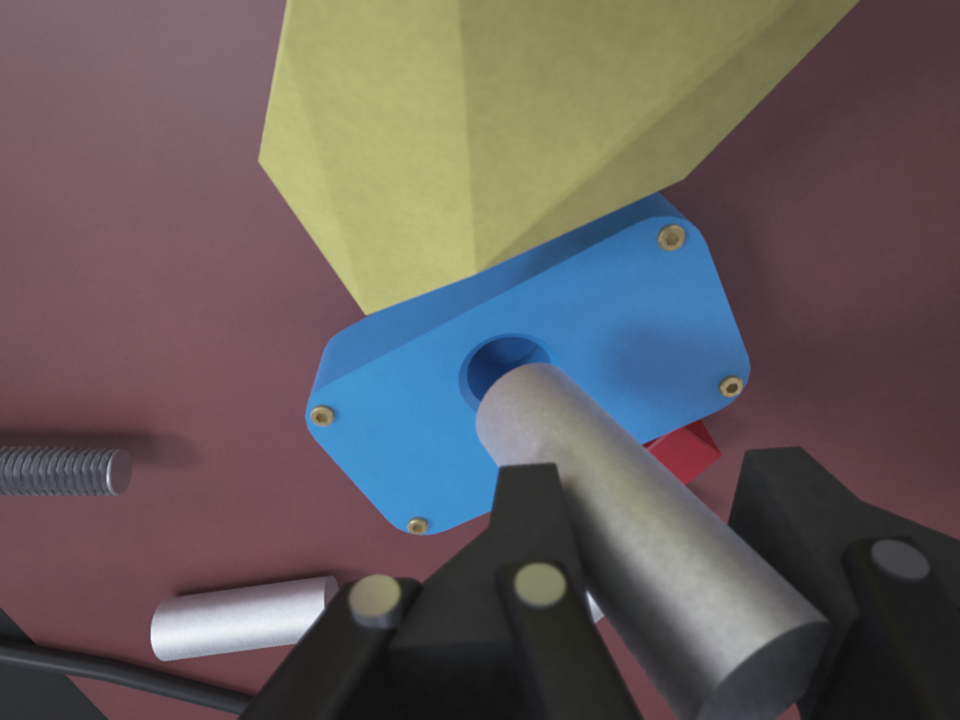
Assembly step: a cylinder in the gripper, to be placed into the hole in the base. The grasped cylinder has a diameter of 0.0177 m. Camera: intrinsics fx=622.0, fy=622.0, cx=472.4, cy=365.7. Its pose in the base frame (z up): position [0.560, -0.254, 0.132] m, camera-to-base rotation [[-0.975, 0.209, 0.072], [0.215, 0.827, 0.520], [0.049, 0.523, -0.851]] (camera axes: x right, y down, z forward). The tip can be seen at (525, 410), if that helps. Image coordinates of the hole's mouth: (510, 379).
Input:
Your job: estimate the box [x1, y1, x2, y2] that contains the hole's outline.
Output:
[467, 341, 554, 414]

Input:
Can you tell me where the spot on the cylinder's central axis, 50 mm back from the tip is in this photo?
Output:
(760, 679)

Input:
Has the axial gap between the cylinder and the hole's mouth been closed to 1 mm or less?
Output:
No

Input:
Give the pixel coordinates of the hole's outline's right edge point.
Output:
(553, 370)

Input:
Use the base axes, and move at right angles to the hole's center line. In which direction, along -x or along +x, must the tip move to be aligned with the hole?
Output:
+x

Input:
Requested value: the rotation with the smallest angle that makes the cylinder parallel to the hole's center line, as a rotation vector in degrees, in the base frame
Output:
[4, 20, 0]

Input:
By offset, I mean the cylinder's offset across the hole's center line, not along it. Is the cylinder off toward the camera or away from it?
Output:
toward

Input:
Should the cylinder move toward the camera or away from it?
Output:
away

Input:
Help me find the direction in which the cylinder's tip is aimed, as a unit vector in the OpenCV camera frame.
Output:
[-0.39, -0.47, 0.79]

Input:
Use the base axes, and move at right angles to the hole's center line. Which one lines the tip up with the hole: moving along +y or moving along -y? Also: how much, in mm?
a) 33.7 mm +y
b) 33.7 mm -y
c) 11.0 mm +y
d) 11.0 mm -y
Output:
c

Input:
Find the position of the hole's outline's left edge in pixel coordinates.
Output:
(468, 387)

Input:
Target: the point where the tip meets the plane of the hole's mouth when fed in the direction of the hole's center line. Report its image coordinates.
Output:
(509, 332)

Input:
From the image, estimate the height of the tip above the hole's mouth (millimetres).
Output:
26.8 mm

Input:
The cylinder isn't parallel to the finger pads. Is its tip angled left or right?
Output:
Left

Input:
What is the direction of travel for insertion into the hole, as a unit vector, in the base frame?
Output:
[0.00, 0.00, -1.00]

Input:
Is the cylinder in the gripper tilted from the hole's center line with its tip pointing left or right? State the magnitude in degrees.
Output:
Left, 20 deg
